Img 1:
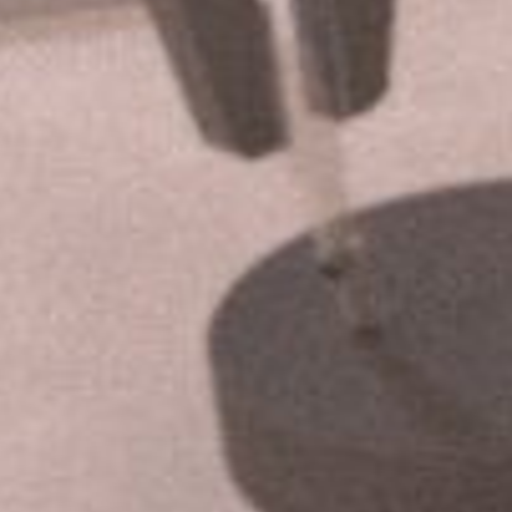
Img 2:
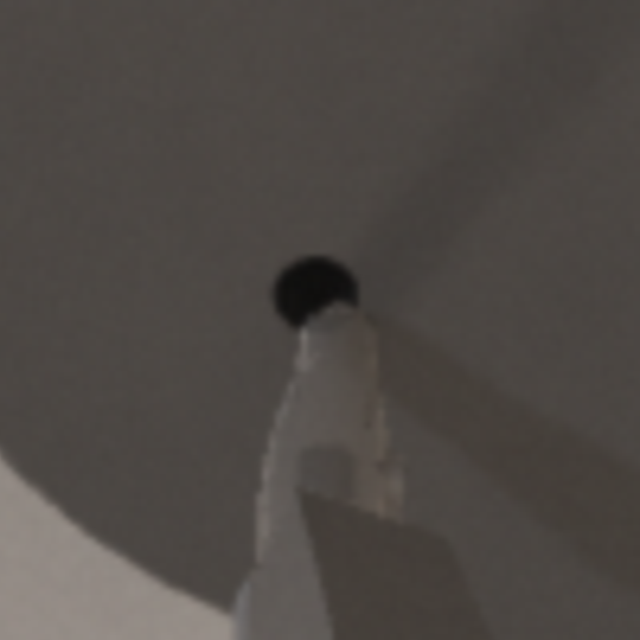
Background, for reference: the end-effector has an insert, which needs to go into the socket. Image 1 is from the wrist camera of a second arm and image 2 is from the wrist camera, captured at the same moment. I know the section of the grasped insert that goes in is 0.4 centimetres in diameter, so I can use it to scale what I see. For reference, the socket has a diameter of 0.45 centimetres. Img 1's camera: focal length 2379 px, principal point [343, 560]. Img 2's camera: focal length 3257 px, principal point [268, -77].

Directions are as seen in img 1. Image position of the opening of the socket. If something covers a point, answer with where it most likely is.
[364, 333]

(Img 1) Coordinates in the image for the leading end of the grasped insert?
[367, 338]

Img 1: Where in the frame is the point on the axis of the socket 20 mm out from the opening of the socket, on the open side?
[344, 183]

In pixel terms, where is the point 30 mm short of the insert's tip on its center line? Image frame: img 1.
[304, 118]

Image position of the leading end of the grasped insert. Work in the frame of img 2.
[341, 326]

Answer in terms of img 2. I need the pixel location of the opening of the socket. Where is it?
[316, 295]

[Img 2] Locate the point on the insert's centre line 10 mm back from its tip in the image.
[329, 441]

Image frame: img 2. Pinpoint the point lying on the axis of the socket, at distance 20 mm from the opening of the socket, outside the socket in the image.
[322, 497]

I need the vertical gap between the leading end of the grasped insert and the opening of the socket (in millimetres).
0.3 mm

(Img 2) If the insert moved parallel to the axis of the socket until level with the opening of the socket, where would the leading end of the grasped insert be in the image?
[341, 323]

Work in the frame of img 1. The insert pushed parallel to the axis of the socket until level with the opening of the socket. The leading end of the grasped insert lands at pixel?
[367, 341]

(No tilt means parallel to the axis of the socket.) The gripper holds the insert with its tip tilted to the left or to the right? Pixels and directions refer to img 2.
The tip is tilted to the right.

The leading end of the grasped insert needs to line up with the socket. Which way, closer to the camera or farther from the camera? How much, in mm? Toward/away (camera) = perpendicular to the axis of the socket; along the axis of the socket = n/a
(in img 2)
Closer, 1.7 mm

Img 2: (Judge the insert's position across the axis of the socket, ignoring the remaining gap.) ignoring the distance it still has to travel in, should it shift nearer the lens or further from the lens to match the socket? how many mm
nearer the lens, 1.7 mm

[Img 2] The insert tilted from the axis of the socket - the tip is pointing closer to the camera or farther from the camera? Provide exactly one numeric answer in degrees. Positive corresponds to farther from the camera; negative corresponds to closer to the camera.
-6

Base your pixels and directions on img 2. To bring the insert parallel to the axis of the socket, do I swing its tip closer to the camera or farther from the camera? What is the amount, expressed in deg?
Farther, 6°

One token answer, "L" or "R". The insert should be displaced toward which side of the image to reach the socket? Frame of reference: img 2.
L

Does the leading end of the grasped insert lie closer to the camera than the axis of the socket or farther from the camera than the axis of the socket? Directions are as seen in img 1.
Closer

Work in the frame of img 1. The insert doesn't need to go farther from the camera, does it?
Yes, it does.
